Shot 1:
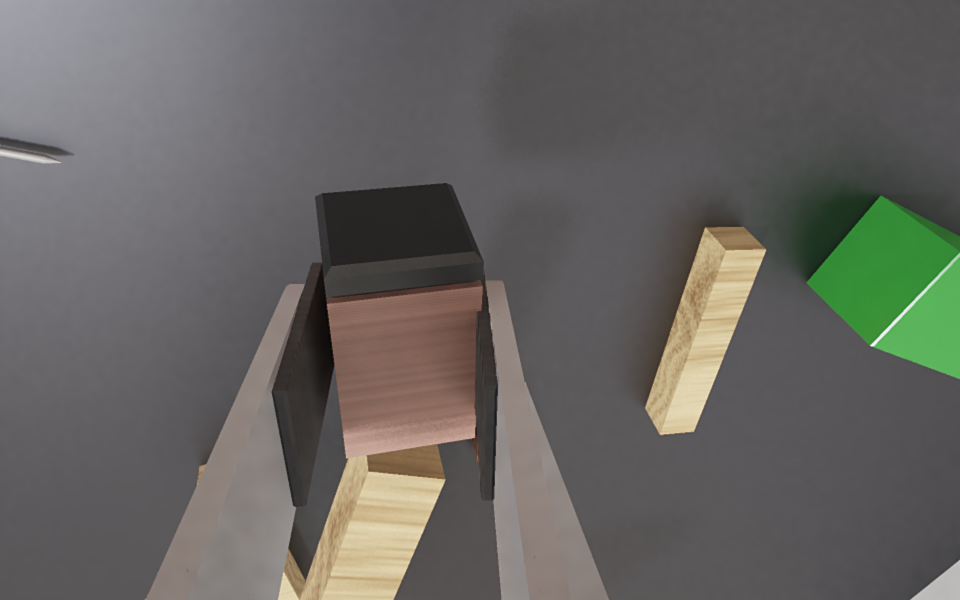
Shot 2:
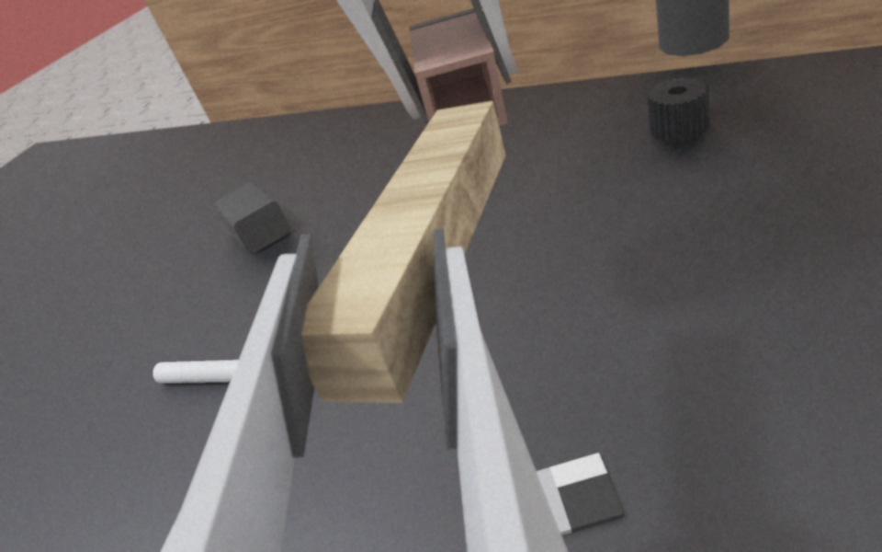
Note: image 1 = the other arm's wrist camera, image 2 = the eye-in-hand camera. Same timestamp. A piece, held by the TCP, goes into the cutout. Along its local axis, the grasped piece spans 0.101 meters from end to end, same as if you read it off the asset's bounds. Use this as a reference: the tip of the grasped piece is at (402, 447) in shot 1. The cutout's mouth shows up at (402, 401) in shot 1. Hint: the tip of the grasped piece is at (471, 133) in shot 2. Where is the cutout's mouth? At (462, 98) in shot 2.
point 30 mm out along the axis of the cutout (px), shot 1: (405, 489)
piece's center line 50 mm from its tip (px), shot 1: (347, 591)
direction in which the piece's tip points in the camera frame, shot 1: [0.34, -0.84, -0.43]
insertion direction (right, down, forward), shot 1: [0.04, -0.78, -0.62]
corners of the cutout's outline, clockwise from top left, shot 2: (425, 78), (487, 61), (498, 118), (440, 133)
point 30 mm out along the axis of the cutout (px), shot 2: (474, 143)
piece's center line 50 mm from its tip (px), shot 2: (424, 221)
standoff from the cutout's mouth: 18 mm
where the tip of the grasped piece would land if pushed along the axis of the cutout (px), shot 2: (464, 106)
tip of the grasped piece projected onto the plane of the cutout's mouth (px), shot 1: (400, 391)
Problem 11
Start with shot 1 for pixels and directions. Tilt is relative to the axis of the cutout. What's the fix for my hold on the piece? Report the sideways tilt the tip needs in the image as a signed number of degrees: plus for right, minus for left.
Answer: -19°
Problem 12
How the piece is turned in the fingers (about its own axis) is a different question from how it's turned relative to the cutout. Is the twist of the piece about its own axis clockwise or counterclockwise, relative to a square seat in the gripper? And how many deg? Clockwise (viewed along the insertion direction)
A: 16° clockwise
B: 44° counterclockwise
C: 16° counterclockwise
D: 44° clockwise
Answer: C
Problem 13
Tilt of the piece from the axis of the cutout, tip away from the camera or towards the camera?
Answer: away
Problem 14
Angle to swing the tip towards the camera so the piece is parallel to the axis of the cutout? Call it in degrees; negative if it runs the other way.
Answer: 9
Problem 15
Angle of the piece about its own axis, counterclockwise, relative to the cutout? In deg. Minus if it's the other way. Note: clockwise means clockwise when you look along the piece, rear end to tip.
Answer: 3
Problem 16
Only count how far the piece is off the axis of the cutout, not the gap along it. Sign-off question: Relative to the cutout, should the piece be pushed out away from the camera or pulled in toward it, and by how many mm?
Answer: In toward the camera, 3 mm
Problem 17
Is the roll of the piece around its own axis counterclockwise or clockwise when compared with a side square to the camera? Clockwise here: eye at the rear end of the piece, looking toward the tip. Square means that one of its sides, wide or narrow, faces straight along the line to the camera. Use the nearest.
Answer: clockwise
